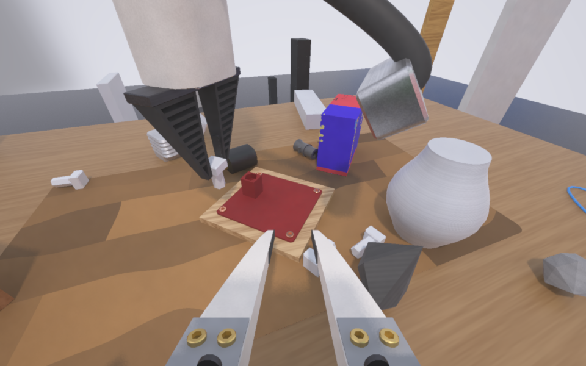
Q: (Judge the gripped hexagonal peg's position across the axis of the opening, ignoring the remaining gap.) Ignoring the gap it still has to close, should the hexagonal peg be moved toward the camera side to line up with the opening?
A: No

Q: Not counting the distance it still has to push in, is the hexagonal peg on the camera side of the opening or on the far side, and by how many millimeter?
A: On the camera side, 10.4 mm.

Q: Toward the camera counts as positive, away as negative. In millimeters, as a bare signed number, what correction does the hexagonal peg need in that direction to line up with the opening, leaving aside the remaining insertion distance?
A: -10.4

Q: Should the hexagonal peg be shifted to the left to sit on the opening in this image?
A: No

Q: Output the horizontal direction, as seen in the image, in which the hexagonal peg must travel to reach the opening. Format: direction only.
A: right
